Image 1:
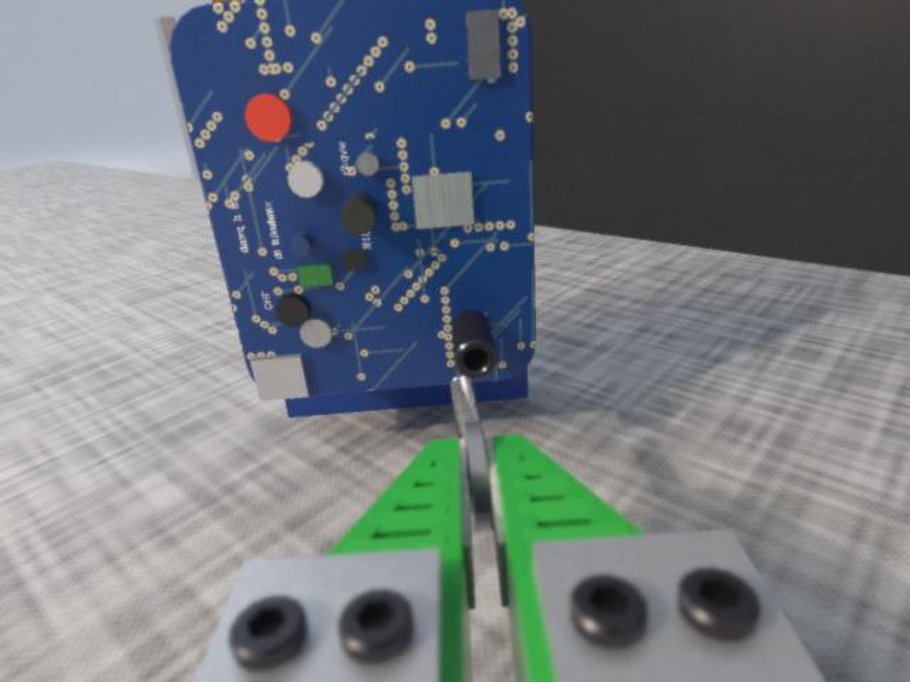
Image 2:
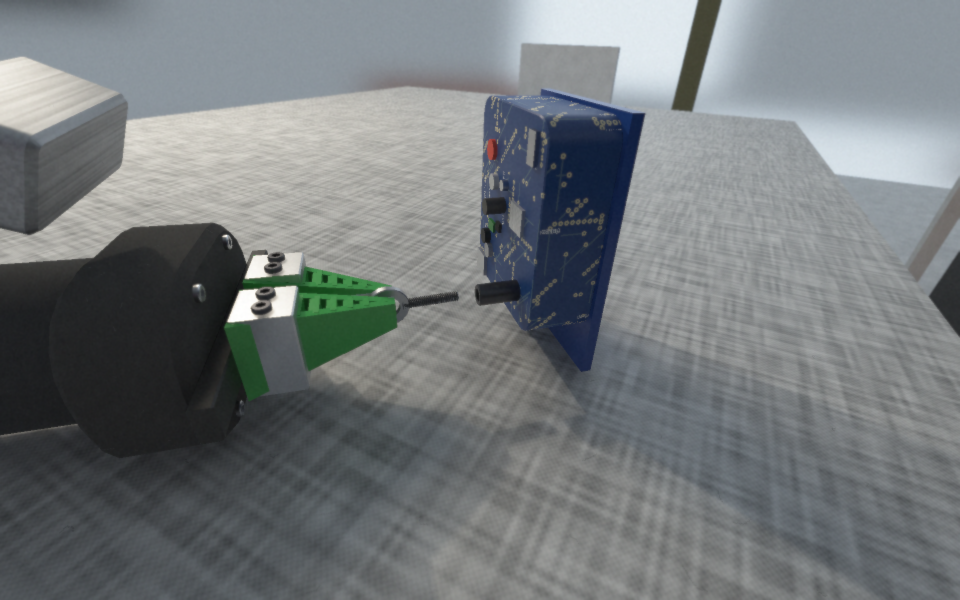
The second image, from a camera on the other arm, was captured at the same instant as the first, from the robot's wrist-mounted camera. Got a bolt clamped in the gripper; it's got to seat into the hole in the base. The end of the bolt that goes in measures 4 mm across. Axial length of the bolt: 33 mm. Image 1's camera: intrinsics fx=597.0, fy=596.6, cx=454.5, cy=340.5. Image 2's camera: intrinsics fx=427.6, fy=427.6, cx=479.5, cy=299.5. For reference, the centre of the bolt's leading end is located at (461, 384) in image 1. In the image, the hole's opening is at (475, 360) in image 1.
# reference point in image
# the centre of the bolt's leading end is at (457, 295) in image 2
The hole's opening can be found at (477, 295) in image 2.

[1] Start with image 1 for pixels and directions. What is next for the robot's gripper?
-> Move the bolt 3 mm to the right and 1 mm nearer to the camera. Then guide it straight in.
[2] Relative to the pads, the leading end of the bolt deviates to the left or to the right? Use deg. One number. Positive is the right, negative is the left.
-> -3
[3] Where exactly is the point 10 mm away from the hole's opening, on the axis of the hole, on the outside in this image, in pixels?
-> (480, 387)
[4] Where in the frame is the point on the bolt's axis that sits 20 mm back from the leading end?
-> (473, 452)
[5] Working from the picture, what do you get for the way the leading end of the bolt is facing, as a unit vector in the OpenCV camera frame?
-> [-0.08, -0.43, 0.90]
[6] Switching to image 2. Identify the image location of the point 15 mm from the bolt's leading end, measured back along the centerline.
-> (417, 301)
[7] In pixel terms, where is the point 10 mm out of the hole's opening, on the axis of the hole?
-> (450, 298)
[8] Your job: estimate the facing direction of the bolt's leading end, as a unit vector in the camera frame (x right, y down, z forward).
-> [0.95, -0.15, 0.28]
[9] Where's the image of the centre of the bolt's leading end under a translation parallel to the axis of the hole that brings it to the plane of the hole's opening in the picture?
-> (474, 293)
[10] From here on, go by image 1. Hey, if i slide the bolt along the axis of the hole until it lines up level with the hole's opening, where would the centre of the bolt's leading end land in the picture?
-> (459, 367)
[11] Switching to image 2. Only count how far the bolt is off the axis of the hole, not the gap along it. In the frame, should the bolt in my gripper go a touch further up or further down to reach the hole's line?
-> down
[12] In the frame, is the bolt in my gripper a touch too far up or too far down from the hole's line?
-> up
